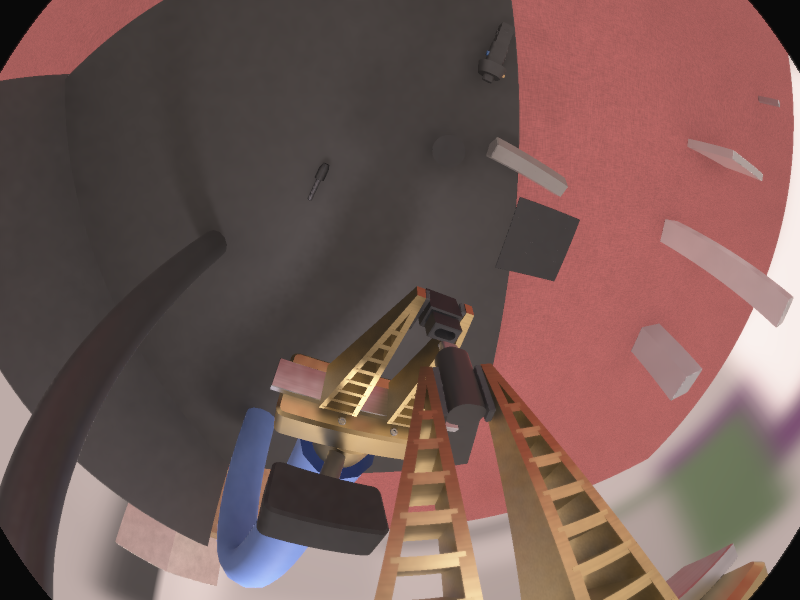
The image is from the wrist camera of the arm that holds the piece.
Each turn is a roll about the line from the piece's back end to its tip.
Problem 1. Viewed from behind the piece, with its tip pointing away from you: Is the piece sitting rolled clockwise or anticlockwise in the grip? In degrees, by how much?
22° clockwise
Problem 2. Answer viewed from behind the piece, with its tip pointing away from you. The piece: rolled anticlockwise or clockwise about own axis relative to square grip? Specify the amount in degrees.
22° clockwise
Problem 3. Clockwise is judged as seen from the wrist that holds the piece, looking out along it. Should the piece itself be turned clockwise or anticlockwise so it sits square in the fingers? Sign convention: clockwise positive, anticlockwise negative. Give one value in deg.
-22
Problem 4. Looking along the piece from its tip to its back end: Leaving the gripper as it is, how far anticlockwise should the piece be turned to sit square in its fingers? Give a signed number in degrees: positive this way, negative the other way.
-22
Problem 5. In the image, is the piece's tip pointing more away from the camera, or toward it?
away
